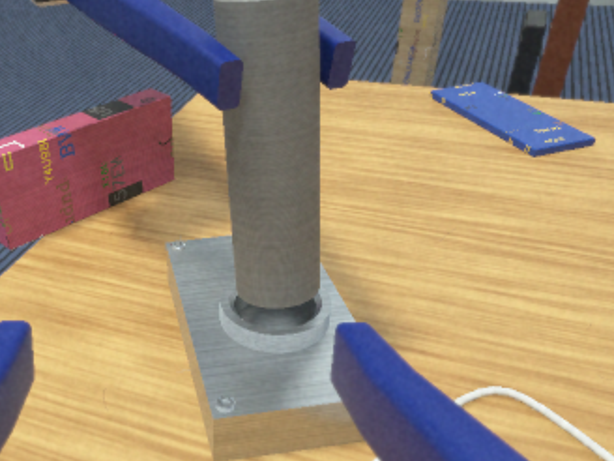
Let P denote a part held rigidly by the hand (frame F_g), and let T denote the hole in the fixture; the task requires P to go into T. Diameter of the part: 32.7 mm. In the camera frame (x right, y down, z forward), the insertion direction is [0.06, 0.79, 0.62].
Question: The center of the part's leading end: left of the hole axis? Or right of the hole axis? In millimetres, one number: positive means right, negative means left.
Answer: 1
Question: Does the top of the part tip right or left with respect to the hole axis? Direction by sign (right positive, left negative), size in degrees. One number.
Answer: -5
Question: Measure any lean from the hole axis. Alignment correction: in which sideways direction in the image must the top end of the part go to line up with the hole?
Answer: Right
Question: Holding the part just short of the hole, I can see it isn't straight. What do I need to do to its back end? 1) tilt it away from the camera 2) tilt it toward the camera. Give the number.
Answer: 2
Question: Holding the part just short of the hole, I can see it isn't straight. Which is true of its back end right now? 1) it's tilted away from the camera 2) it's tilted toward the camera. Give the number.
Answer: 1
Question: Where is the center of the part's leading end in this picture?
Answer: (277, 286)
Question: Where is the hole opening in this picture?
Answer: (275, 300)
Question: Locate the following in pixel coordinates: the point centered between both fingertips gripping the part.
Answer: (287, 75)
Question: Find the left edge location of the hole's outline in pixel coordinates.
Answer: (234, 298)
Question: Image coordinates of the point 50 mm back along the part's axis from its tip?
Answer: (272, 165)
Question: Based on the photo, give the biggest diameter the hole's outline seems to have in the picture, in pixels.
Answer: 82 px
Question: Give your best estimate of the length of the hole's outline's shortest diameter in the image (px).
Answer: 48 px
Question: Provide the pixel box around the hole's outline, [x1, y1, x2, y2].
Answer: [234, 277, 316, 325]
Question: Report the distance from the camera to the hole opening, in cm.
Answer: 28.0 cm
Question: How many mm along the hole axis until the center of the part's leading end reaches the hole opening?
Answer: 8 mm
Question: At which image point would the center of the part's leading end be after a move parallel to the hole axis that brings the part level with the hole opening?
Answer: (276, 302)
